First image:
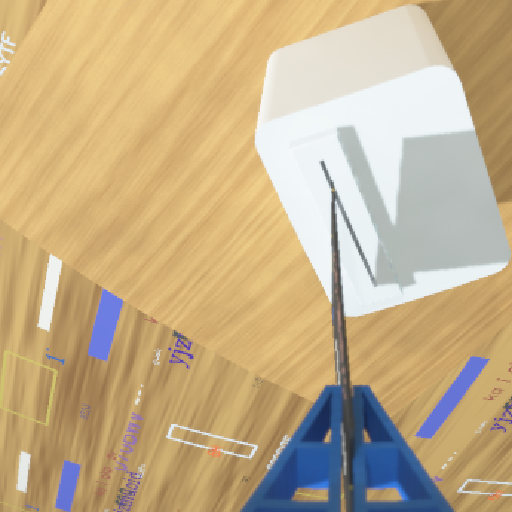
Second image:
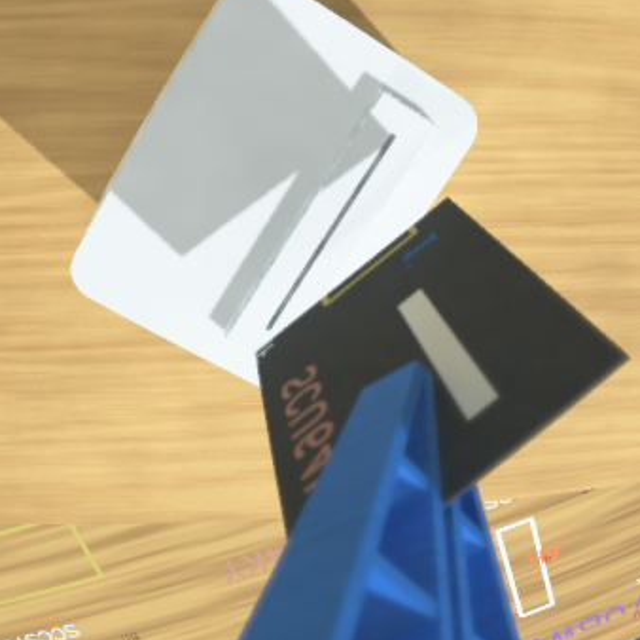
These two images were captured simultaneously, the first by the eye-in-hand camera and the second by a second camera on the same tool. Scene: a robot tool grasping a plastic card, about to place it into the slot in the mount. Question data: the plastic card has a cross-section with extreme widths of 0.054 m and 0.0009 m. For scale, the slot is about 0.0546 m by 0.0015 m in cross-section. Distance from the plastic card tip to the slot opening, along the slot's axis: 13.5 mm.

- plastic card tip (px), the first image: (332, 252)
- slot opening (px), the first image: (350, 228)
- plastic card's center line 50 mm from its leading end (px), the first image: (341, 376)
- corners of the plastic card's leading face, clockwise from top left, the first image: (330, 184), (333, 184), (334, 310), (331, 311)
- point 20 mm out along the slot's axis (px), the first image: (353, 266)
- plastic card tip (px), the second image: (351, 276)
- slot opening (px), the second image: (328, 234)
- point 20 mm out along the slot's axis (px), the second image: (340, 264)
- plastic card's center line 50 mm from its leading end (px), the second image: (401, 373)
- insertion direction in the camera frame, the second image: [-0.21, -0.31, 0.93]
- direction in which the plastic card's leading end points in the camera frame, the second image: [-0.23, -0.28, 0.93]
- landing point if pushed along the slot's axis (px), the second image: (342, 255)
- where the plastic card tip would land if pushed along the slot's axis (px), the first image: (331, 227)
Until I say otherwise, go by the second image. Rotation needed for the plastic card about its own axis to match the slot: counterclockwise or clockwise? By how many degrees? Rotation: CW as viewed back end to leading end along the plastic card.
counterclockwise, 19 degrees
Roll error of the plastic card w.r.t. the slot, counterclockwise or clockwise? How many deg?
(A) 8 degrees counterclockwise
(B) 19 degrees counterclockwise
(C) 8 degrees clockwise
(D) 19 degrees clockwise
D
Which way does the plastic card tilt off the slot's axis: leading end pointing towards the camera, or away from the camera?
away
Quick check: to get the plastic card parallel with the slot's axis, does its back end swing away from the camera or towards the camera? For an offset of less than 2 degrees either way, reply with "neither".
neither
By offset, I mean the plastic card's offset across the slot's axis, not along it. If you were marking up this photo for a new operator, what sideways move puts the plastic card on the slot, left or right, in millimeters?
Left, 1.2 mm
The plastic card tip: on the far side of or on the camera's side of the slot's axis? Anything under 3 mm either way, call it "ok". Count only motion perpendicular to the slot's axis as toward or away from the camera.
far side
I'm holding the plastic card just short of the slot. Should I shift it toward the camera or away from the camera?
I should shift it toward the camera.
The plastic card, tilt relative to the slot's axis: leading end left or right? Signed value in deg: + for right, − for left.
-2
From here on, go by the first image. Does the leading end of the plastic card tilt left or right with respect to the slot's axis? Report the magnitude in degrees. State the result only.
left, 1 degree
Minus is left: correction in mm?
6.0 mm
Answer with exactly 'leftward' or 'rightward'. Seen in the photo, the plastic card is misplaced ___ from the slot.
leftward
